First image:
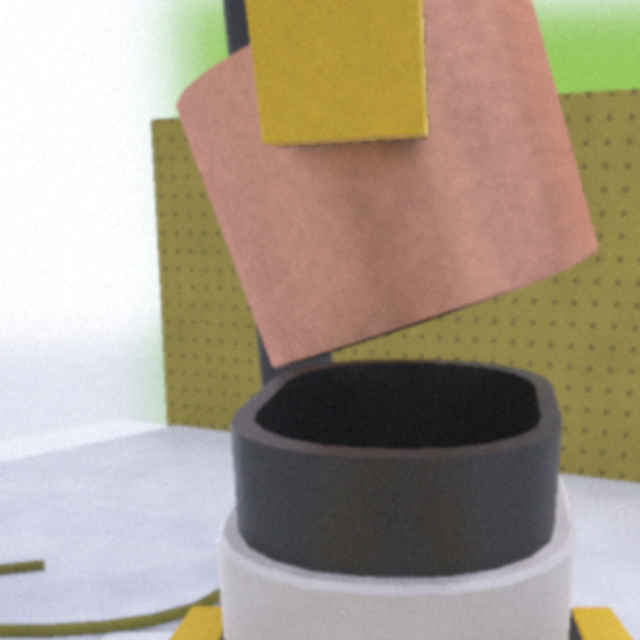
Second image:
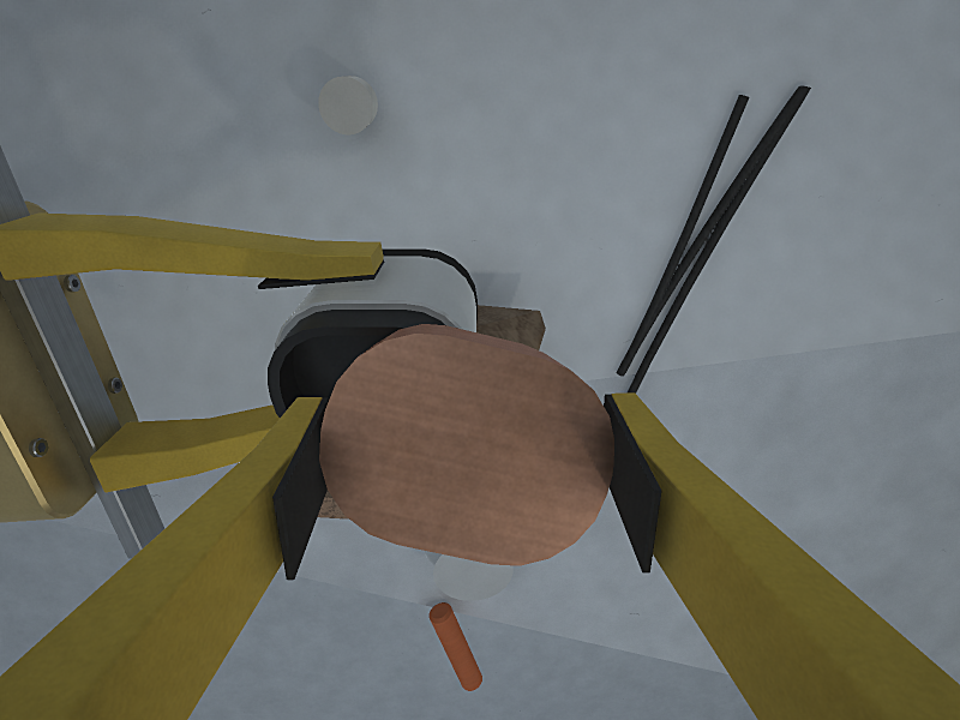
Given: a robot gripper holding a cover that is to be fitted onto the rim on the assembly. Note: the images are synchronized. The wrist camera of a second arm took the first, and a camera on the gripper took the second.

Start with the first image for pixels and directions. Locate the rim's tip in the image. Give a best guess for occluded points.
(404, 397)
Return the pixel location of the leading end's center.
(442, 305)
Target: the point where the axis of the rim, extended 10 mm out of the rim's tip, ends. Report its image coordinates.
(404, 296)
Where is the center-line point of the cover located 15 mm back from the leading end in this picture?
(402, 179)
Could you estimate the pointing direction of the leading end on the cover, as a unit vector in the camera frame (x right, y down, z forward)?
[0.32, 0.91, 0.27]
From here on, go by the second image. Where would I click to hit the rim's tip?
(366, 391)
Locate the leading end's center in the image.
(464, 416)
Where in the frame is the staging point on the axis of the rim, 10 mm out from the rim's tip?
(357, 414)
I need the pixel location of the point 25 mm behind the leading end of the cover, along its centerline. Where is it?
(468, 448)
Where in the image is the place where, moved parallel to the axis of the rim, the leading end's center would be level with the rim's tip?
(465, 401)
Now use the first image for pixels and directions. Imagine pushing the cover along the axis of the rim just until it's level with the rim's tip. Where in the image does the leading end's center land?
(441, 358)
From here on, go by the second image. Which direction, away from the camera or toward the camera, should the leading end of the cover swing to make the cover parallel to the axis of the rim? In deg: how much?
toward, 20 degrees
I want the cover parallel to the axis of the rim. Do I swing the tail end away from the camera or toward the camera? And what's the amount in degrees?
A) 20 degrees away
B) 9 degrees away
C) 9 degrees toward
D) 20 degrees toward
A
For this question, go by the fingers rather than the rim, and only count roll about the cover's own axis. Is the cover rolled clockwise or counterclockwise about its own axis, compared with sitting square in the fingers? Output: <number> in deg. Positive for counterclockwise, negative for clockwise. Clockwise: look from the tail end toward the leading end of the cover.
-14
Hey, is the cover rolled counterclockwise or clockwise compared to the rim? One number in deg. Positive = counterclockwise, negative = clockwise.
-14
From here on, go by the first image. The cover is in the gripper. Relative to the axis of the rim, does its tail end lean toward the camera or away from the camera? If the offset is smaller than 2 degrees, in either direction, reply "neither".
away
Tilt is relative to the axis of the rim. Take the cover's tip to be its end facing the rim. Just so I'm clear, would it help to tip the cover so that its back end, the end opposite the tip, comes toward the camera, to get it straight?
Yes
